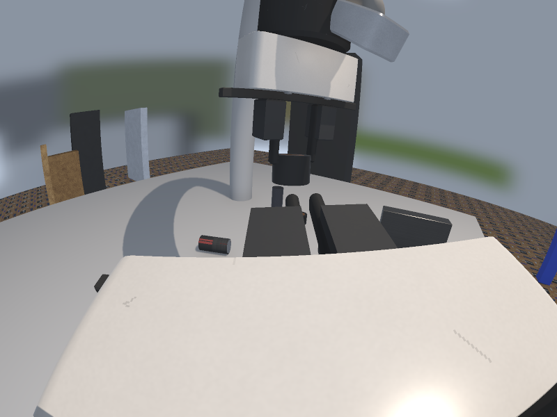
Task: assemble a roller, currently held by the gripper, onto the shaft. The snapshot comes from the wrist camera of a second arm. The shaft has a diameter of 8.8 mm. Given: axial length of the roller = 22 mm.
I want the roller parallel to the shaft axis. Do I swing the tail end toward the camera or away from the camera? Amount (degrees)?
toward, 6°
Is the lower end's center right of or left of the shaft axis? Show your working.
Lower end at (290, 182), shaft at (277, 187)
Gap along the axis ≈ 4.0 mm
Pushed straight on, it lands at (290, 187)
Its miss has a component of 12.4 px right
Scale that way ≈ 1.3 px/mm
Offset = 12.4 / 1.3 = 9.5 mm
Answer: right
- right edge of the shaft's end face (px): (283, 187)
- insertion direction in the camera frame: [-0.06, 0.93, 0.36]
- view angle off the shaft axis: 74°
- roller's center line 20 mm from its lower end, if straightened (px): (292, 157)
